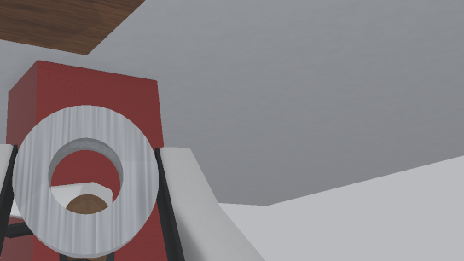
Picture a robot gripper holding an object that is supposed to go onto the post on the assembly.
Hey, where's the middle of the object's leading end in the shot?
[85, 184]
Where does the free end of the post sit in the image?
[87, 216]
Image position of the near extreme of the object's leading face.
[84, 258]
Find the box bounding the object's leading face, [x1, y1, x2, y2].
[17, 119, 152, 257]
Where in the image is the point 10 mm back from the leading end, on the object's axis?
[85, 175]
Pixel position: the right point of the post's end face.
[103, 216]
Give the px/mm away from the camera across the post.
4.4
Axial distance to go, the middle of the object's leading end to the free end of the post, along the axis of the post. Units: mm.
3.7 mm
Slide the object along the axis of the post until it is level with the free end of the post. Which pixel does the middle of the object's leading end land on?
[85, 189]
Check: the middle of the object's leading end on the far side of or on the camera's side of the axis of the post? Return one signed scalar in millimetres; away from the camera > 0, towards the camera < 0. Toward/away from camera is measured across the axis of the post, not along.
6.3
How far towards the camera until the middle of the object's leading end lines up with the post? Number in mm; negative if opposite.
6.3
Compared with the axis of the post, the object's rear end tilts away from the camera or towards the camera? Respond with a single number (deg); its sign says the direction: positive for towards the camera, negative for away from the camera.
7
